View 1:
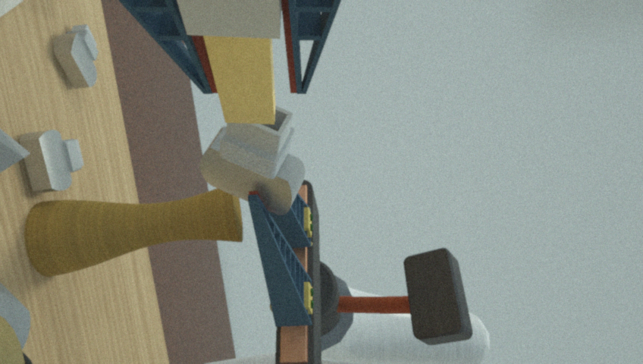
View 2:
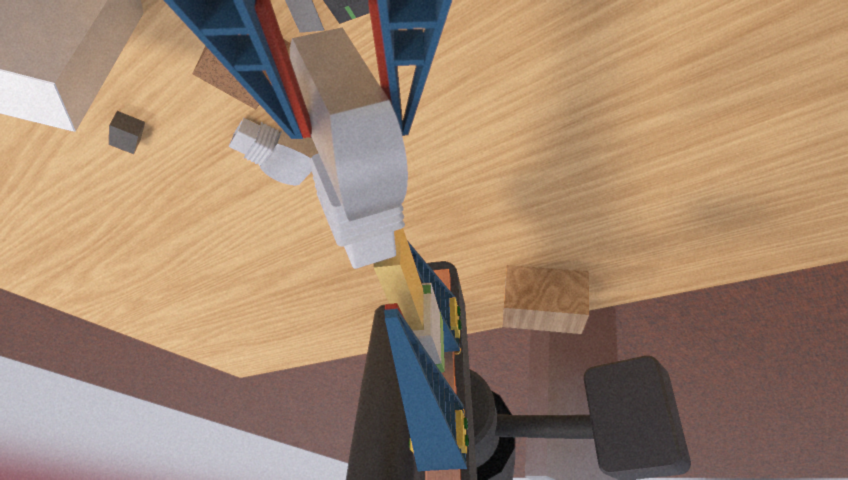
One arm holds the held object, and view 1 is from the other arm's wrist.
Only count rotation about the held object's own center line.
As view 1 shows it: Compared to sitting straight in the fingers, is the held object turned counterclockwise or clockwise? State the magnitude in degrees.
22° clockwise
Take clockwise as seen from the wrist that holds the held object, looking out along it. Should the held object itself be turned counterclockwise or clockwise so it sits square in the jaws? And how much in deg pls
22° clockwise
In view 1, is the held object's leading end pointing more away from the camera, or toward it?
toward
